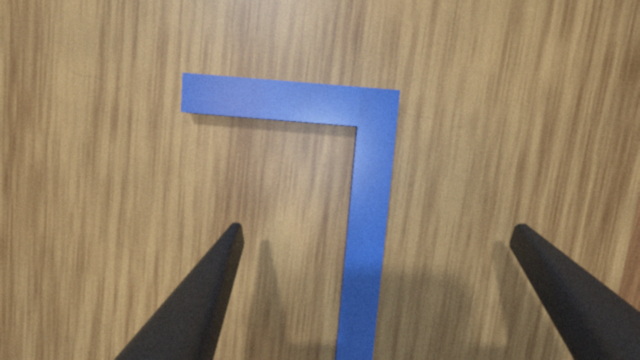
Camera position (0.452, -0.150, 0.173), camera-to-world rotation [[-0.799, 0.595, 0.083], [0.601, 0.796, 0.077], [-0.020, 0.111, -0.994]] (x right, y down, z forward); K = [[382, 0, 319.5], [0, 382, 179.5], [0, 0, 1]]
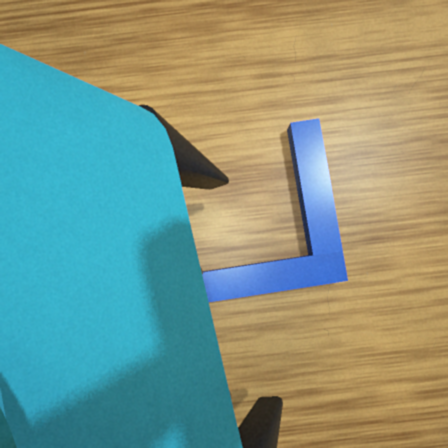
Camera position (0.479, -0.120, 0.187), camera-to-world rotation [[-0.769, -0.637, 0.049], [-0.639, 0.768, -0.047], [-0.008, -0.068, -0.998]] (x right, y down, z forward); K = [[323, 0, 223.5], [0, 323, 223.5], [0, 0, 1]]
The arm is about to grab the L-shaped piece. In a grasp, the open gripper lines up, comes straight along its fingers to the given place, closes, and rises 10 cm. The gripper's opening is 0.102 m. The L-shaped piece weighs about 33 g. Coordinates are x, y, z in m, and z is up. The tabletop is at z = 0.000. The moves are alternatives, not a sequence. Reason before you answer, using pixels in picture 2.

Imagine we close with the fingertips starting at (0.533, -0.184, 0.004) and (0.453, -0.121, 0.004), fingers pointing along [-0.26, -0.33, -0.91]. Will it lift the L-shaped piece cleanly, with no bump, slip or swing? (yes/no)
Open fingertips: (225, 102) and (261, 274)
Their height above the table: 0.004 m
Way in: a finger hits the L-shaped piece at (249, 281).
Answer: no

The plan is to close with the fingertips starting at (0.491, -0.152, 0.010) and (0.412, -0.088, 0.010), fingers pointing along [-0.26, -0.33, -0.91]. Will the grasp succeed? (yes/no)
Open fingertips: (245, 187) and (284, 372)
Their height above the table: 0.010 m
Way in: clear.
The fingers overlap it by 0.004 m from their tips.
Width at the pads: 0.016 m
Once gripped, the pads press on it head-on.
Weight: about 33 g
Center of mass: (259, 247)
The pads can hold that.
Answer: yes
